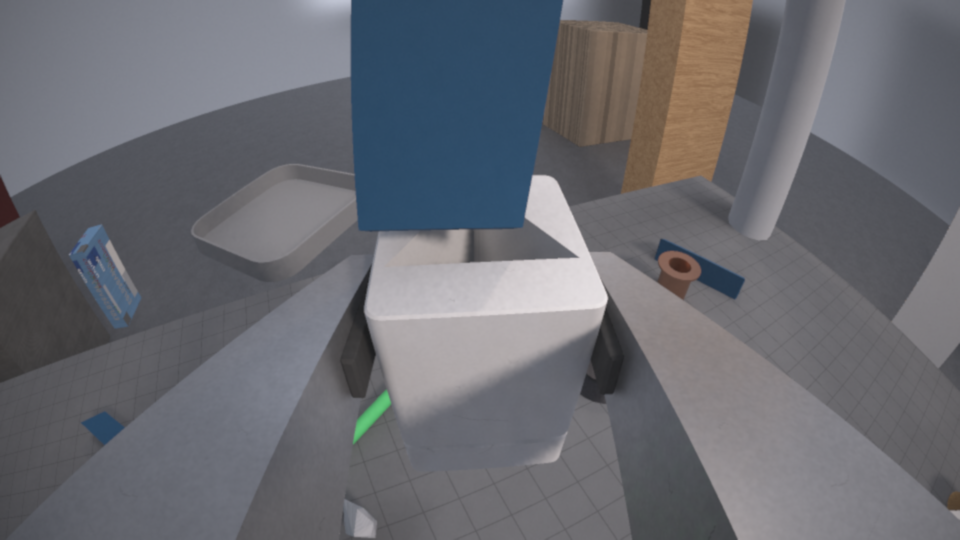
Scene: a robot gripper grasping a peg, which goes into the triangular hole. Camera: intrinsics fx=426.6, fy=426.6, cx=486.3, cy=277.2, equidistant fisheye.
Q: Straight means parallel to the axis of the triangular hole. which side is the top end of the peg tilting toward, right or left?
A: right
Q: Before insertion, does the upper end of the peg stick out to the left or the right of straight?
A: right
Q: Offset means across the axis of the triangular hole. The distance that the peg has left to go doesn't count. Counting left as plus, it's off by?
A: 6.5 mm
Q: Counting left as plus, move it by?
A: -6.5 mm
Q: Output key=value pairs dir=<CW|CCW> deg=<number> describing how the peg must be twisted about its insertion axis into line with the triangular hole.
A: dir=CW deg=5
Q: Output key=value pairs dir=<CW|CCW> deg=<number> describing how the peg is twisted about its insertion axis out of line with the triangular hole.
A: dir=CCW deg=5
